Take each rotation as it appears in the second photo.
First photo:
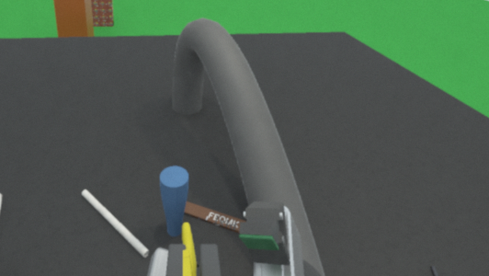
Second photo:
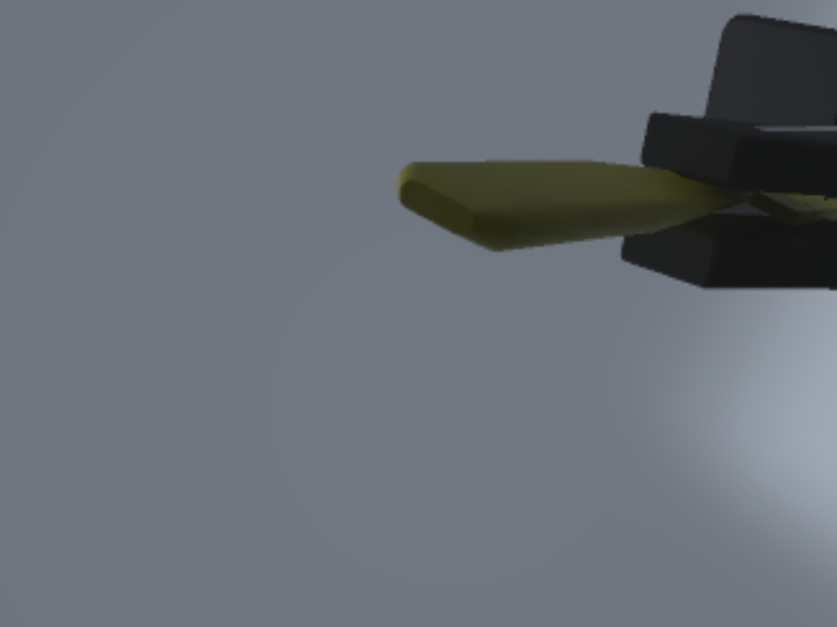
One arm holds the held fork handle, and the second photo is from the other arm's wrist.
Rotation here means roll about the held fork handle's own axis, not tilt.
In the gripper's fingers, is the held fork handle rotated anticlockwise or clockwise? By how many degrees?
13° clockwise
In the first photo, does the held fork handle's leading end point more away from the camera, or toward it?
away
